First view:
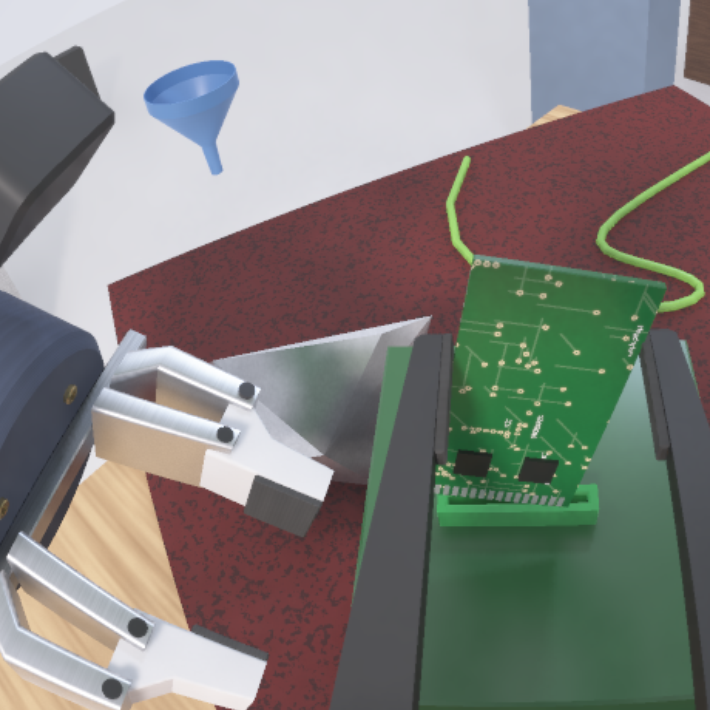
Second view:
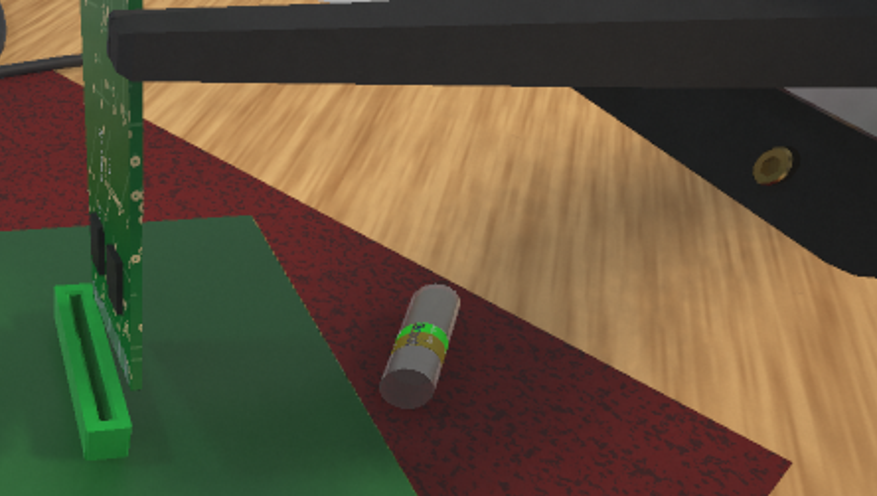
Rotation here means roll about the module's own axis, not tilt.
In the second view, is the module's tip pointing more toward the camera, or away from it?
Away

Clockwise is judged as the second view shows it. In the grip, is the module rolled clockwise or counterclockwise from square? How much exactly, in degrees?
0°
